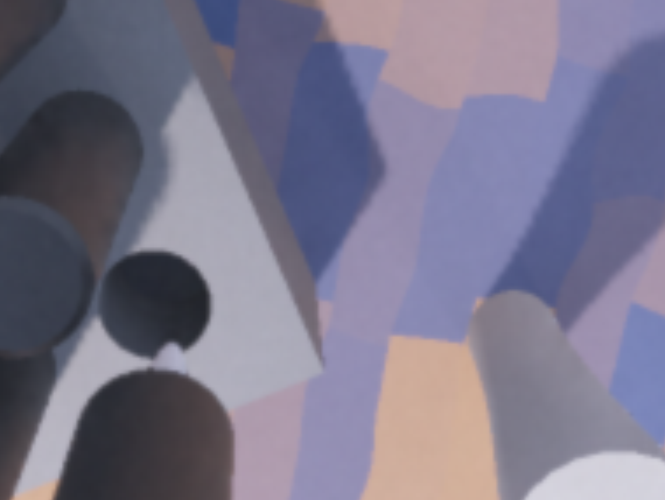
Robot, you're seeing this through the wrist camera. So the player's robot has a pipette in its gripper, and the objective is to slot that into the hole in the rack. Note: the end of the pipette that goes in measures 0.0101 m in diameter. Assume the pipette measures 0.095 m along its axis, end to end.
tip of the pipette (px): (171, 352)
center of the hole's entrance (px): (154, 305)
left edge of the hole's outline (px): (97, 305)
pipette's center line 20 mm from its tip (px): (161, 410)
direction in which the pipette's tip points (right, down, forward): [-0.04, -0.30, 0.95]
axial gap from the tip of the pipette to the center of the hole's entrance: 34.7 mm
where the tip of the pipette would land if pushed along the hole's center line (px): (186, 274)
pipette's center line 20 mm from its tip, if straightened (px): (161, 410)

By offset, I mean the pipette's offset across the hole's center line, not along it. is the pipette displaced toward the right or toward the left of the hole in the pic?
toward the right

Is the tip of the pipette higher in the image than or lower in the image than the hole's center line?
higher

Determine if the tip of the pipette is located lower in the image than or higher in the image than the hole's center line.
higher

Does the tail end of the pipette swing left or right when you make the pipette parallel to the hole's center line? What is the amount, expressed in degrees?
0.0 deg
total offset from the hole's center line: 5.7 mm
